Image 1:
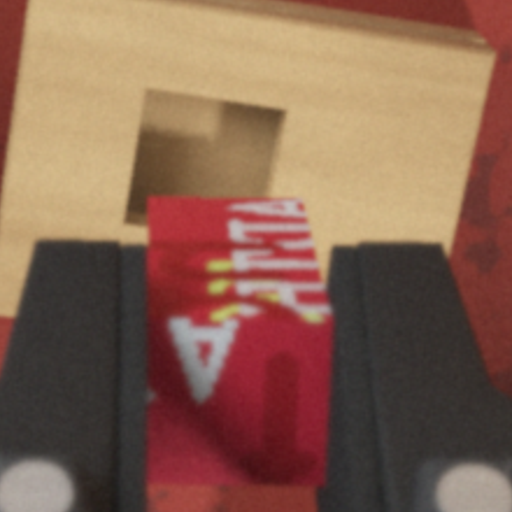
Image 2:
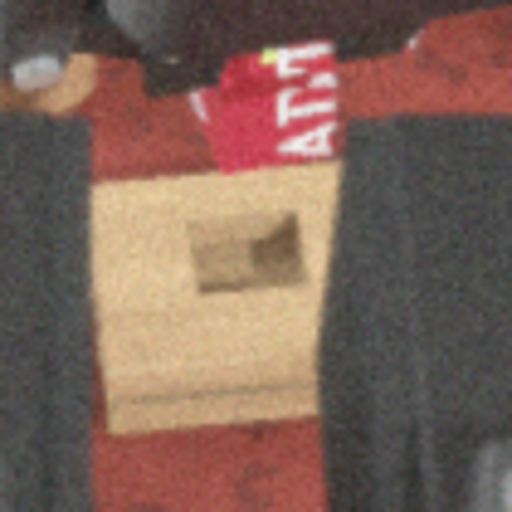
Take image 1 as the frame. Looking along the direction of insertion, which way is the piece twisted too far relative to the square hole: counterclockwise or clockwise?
counterclockwise

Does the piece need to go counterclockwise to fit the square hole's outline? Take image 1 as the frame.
No

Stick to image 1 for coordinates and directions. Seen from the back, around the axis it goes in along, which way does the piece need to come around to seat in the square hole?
Clockwise

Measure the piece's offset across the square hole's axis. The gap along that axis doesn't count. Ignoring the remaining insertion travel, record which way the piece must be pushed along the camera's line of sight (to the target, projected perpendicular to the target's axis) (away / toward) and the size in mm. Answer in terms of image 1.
Toward, 3 mm

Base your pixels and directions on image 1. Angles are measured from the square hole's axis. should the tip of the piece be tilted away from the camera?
yes

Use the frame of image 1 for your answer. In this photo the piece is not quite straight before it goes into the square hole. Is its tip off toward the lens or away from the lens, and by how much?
Toward the lens, 2°

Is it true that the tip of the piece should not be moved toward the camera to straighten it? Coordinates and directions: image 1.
Yes
